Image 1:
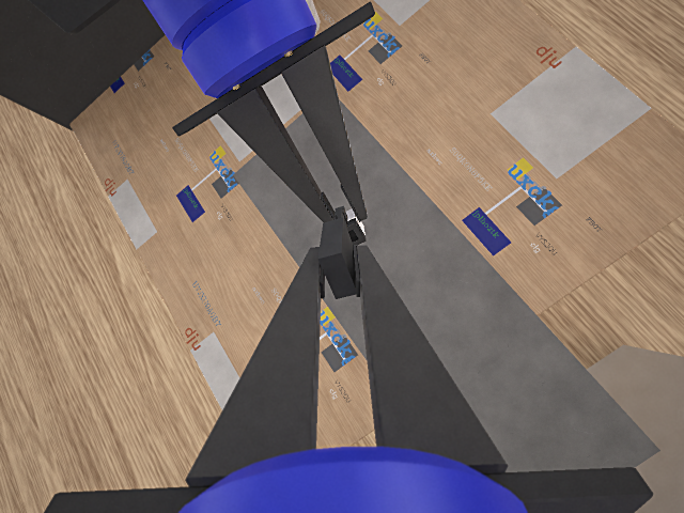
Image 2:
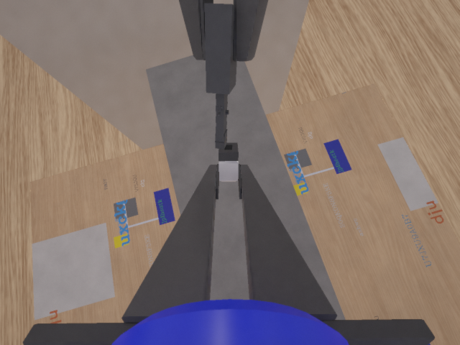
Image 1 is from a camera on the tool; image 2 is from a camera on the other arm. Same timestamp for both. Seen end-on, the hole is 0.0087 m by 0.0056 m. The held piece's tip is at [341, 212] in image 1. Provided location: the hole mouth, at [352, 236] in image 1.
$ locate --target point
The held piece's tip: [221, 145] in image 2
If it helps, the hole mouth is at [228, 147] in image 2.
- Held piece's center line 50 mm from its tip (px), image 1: [339, 259]
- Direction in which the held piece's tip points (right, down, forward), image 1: [0.02, -0.55, 0.83]
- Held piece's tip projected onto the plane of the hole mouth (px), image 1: [341, 204]
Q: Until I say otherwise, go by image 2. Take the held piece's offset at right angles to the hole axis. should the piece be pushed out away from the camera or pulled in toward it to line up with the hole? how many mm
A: pushed out away from the camera, 24 mm
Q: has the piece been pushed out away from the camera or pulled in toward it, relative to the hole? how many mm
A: pulled in toward the camera, 24 mm
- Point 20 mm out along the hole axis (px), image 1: [354, 252]
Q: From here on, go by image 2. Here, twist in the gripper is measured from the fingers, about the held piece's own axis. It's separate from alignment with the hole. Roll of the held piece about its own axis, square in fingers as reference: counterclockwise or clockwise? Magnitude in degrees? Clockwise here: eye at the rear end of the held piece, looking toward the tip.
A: Counterclockwise, 16.8°
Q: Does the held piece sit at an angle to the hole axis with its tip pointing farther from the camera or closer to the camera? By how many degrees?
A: Farther, 2.0°
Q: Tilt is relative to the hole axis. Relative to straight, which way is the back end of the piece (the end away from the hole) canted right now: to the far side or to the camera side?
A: Camera side
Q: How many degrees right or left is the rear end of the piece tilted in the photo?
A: 2.4° right.
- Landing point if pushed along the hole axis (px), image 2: [221, 163]
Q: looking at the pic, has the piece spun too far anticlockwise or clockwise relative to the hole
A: clockwise
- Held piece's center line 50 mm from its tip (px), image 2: [222, 45]
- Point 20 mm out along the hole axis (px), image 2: [228, 118]
